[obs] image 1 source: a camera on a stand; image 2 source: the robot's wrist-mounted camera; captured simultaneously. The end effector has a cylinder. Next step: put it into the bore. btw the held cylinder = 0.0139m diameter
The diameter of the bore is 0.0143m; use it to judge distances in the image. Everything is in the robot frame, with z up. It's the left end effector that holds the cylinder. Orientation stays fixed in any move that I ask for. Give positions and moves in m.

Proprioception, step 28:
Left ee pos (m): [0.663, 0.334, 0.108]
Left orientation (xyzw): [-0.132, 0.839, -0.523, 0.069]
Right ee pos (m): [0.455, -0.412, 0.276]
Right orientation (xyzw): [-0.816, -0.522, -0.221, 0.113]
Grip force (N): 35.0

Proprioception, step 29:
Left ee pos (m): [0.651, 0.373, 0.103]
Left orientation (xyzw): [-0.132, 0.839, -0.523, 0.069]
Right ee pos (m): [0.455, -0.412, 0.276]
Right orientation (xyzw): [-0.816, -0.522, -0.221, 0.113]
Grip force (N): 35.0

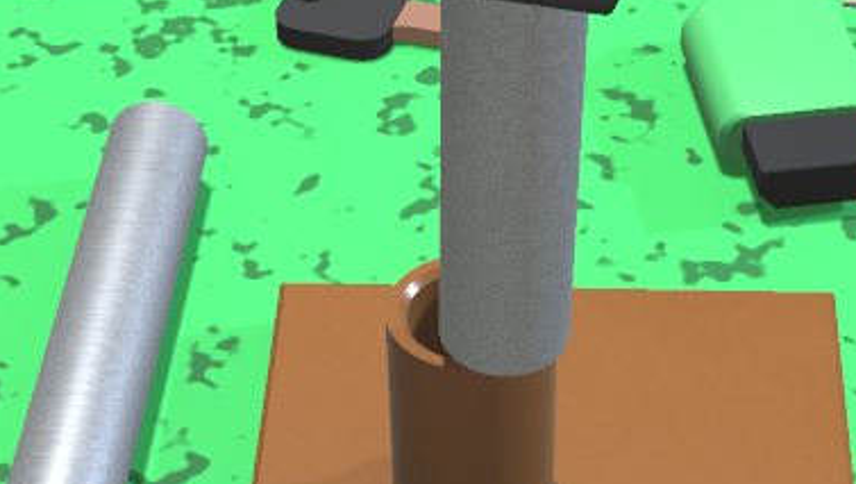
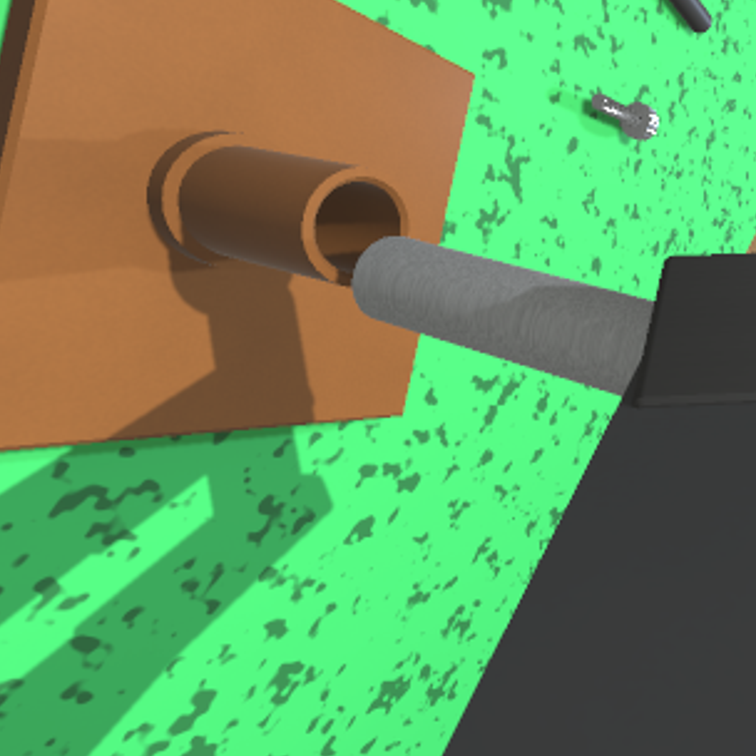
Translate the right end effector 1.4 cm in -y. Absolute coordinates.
[0.455, -0.426, 0.276]
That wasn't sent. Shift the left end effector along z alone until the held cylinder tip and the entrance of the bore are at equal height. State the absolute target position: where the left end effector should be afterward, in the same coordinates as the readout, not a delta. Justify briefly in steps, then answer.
Now at [0.651, 0.373, 0.103]
Move by [0.000, 0.000, -0.002]
x: 0.651 + 0.000 = 0.651
y: 0.373 + 0.000 = 0.373
z: 0.103 - 0.002 = 0.101
Answer: [0.651, 0.373, 0.101]
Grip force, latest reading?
35.0 N
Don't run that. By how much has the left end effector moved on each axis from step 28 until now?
[-0.012, 0.039, -0.005]
